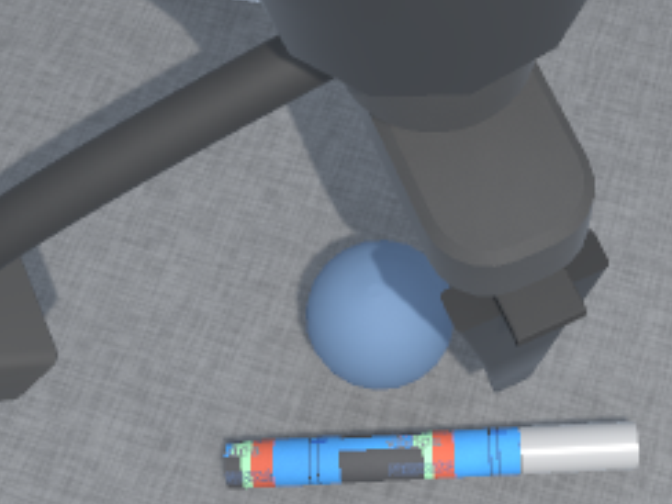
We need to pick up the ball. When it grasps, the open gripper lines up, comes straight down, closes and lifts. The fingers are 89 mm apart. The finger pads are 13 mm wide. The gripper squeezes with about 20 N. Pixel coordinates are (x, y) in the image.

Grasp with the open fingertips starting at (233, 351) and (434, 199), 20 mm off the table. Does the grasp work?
No.
